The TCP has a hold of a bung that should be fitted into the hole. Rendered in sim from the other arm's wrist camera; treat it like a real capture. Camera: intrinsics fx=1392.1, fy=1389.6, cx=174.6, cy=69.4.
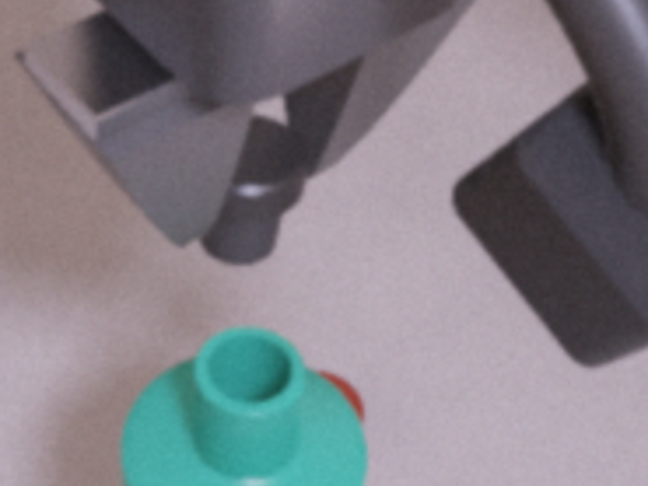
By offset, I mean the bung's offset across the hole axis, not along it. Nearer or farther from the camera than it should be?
farther

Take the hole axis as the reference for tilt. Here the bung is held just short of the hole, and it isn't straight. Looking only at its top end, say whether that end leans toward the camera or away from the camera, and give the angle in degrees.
Away from the camera, 4°

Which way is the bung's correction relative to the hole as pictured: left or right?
Right

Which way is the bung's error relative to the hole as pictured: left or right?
Left

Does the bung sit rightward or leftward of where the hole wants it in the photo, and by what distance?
Leftward, 4.7 mm
